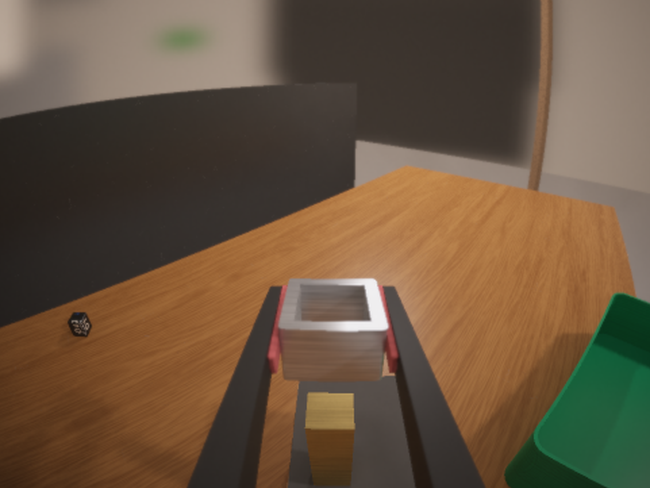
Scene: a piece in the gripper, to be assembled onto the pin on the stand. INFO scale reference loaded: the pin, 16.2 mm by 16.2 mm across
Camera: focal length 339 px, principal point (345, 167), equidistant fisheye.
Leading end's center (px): (332, 351)
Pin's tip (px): (330, 410)
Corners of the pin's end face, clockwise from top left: (307, 392), (353, 393), (354, 429), (304, 428)
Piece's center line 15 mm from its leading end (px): (332, 313)
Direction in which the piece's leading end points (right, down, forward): [-0.03, 0.99, 0.16]
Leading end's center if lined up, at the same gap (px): (328, 363)
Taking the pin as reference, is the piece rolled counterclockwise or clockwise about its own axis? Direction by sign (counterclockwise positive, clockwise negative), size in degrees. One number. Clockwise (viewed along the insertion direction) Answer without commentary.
+1
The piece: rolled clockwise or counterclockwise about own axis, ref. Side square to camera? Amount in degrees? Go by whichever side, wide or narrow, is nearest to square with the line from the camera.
Counterclockwise, 1 degree
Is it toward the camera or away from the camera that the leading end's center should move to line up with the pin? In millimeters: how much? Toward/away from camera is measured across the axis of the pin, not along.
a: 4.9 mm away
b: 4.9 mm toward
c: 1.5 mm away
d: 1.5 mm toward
b
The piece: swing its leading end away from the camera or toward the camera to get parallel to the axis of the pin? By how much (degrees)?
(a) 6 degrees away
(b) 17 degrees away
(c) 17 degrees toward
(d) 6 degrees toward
a
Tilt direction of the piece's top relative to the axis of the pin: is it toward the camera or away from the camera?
Away
